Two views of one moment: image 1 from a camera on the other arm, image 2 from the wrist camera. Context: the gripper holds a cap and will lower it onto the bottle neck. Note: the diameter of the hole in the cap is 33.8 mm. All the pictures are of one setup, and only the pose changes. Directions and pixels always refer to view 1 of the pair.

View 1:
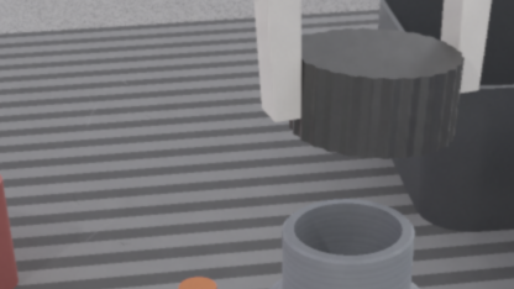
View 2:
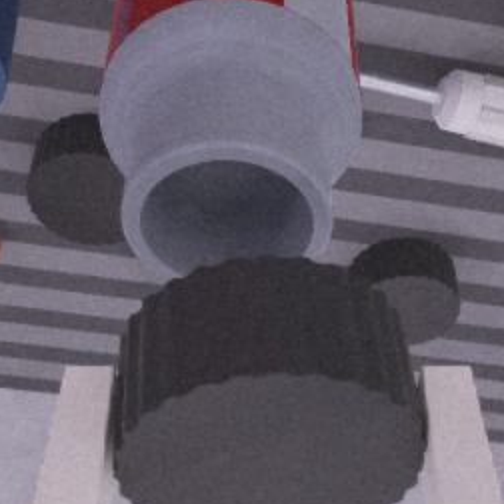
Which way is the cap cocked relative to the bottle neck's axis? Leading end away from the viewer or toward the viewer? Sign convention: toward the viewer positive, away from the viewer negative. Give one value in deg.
3

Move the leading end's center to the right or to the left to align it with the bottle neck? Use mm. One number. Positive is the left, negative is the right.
4.9

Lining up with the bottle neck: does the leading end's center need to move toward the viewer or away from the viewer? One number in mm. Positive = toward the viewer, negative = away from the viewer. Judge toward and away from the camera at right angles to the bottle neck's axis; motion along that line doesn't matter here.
3.0

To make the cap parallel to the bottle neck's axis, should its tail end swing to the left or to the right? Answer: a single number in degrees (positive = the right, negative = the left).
-3

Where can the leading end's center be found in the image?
(371, 127)

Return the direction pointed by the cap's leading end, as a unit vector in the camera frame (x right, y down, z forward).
[-0.03, 0.88, 0.48]

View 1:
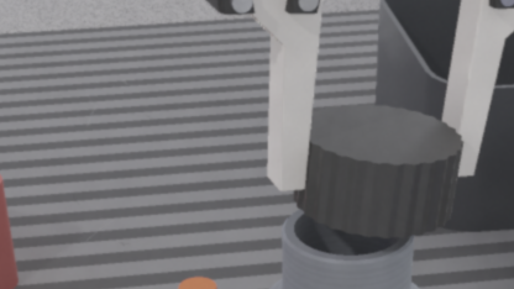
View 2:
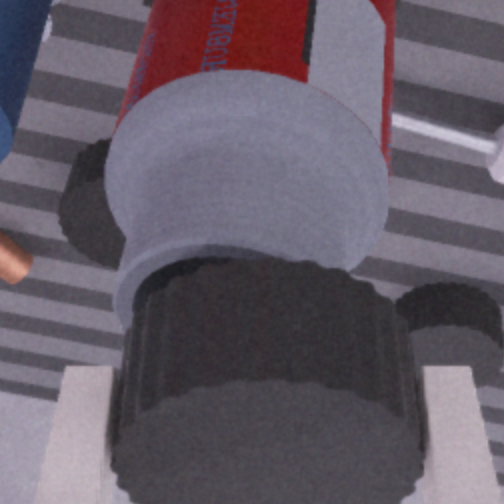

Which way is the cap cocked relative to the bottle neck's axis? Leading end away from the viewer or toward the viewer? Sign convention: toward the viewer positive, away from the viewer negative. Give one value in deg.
3

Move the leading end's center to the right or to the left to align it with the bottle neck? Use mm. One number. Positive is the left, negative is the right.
5.8

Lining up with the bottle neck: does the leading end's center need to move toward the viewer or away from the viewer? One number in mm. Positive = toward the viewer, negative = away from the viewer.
3.2

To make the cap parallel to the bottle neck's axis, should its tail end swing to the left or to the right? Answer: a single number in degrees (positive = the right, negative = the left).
-5

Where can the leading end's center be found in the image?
(372, 202)

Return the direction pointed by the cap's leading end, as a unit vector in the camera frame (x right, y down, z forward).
[-0.07, 0.87, 0.48]

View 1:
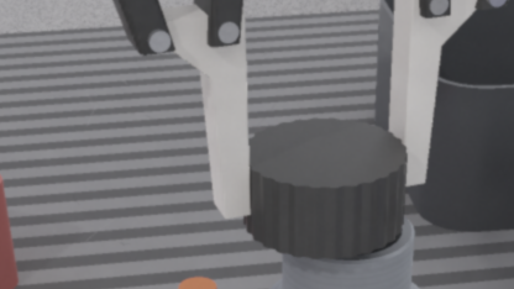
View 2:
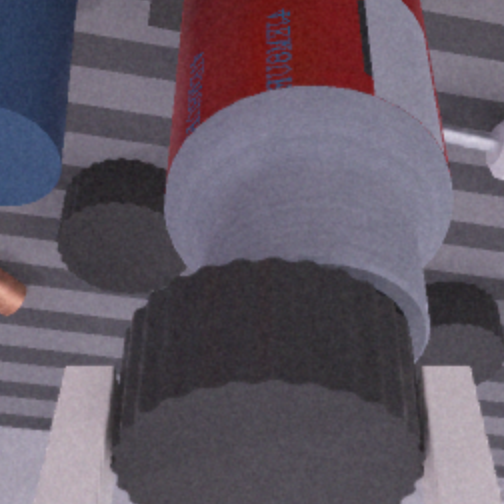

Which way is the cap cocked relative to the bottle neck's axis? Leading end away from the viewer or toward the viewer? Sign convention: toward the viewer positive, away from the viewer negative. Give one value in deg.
0

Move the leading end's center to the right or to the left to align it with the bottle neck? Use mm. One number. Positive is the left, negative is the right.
-6.2

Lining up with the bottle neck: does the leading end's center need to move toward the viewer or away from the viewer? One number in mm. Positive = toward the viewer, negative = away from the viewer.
-1.7

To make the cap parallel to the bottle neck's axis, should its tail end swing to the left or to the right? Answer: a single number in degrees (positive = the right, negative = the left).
0

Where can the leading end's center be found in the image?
(323, 219)

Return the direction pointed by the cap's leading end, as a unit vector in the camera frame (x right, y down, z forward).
[0.02, 0.85, 0.53]

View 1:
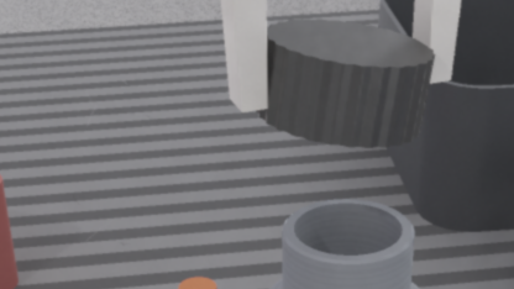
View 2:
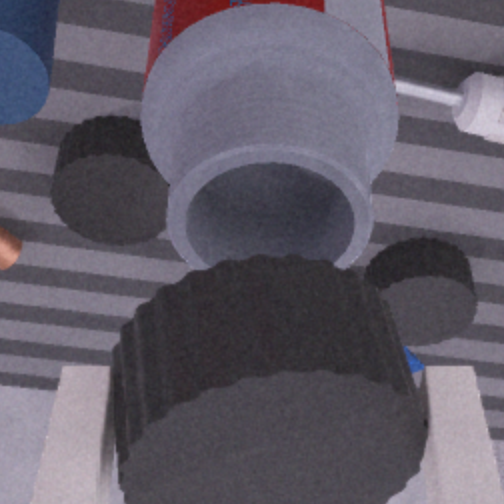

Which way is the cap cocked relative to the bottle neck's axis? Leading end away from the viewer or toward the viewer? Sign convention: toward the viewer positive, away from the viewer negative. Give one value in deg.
5

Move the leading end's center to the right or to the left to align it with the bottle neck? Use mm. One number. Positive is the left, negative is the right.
-3.2

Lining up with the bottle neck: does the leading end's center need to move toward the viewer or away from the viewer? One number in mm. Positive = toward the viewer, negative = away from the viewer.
2.2

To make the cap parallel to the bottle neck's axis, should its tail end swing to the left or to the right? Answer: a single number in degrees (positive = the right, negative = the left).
-7

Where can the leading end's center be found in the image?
(337, 118)

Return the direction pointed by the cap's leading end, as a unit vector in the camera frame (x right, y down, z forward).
[-0.12, 0.88, 0.45]

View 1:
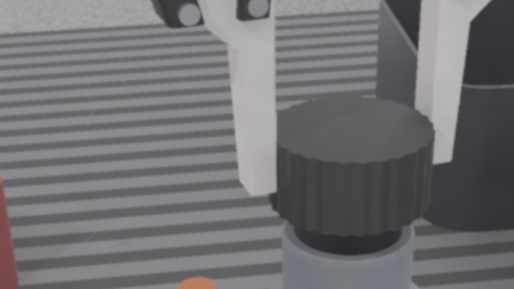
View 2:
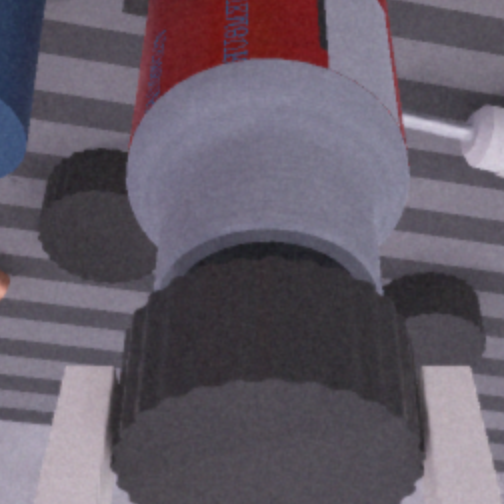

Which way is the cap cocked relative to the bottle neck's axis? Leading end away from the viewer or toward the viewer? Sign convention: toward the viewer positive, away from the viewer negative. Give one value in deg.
0

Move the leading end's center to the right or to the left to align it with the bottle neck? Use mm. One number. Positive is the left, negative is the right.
0.0

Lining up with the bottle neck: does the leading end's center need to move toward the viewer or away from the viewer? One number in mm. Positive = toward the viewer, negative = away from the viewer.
0.0

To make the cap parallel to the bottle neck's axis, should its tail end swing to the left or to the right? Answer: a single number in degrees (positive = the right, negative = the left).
0

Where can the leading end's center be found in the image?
(348, 197)

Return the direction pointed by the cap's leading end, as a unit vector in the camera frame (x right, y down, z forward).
[0.02, 0.85, 0.53]

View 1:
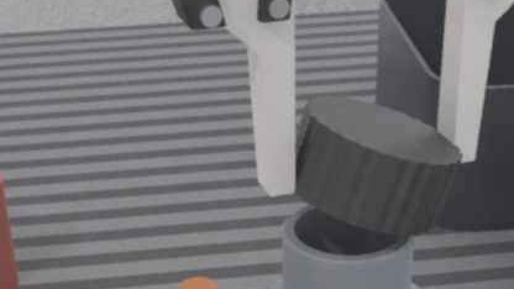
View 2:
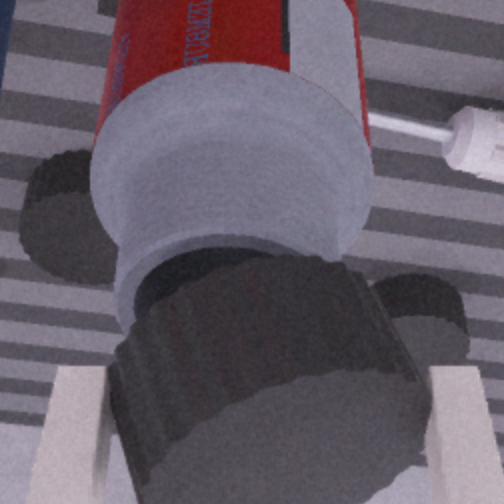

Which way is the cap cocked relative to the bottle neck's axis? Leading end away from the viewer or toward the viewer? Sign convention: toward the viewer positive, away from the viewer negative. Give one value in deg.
7

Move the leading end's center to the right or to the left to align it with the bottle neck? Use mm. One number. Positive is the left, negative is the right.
2.6

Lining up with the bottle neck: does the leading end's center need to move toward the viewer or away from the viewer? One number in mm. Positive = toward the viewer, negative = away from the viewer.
1.3

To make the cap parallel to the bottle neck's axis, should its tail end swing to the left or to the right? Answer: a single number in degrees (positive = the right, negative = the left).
-17

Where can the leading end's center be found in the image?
(359, 197)

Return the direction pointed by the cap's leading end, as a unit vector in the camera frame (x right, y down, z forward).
[-0.29, 0.86, 0.43]
